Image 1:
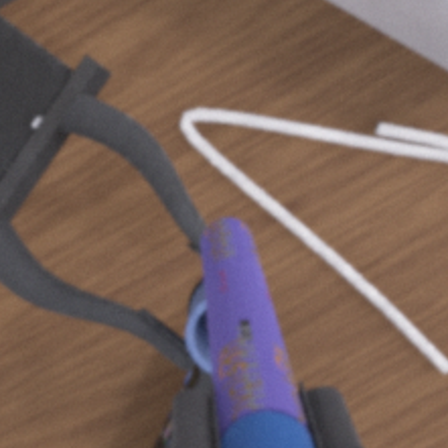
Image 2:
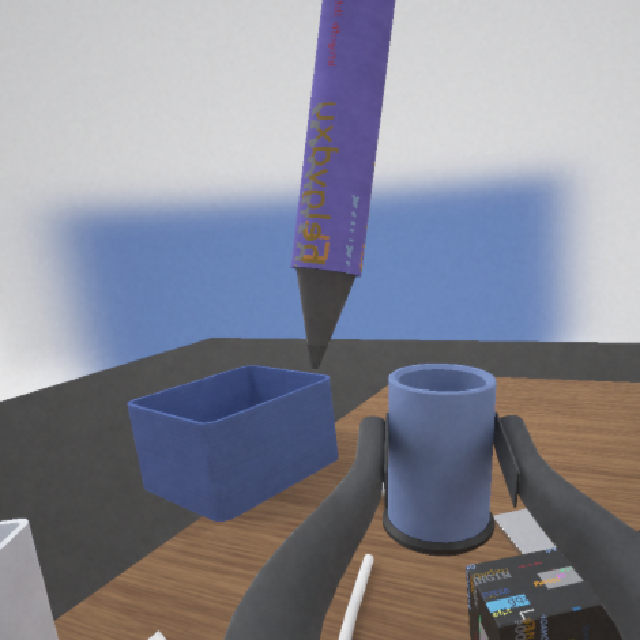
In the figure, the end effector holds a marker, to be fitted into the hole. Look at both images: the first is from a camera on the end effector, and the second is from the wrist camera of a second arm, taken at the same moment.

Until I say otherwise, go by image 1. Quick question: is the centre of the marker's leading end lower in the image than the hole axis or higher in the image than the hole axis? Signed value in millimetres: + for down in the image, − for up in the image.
-37
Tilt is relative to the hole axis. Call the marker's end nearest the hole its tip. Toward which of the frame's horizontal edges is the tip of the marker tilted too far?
Toward the top edge
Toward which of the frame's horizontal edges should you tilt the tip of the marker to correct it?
Toward the bottom edge
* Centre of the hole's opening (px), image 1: (228, 336)
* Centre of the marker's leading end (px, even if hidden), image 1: (223, 221)
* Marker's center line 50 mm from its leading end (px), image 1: (234, 281)
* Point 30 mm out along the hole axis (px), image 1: (228, 361)
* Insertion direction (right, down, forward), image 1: [0.07, -0.16, 0.98]
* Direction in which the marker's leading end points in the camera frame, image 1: [0.01, -0.35, 0.94]
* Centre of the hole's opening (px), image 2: (442, 376)
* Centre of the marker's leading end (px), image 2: (314, 368)
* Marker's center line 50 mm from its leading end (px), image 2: (343, 126)
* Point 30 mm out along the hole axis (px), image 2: (445, 258)
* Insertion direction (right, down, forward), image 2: [-0.01, 0.98, 0.22]
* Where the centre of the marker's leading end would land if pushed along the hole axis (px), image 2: (315, 407)
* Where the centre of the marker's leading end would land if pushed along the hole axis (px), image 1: (223, 219)
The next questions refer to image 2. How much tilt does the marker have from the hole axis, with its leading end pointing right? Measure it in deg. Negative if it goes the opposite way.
-7
